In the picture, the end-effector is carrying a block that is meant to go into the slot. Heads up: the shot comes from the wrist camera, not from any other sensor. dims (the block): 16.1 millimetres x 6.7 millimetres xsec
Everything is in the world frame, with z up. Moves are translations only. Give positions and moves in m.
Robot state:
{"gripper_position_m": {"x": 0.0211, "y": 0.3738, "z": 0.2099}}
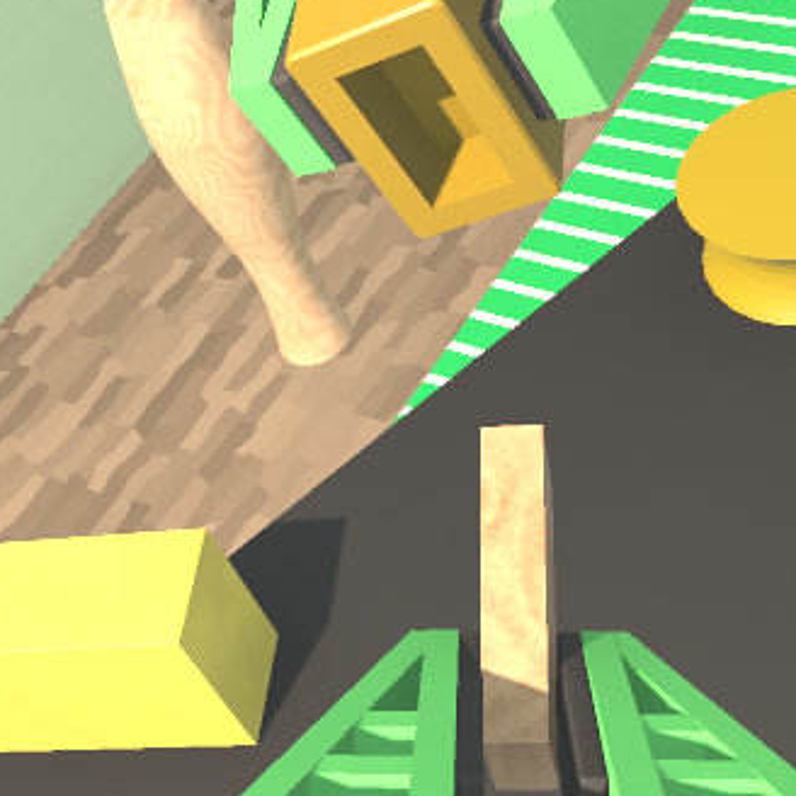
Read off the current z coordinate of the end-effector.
0.2099
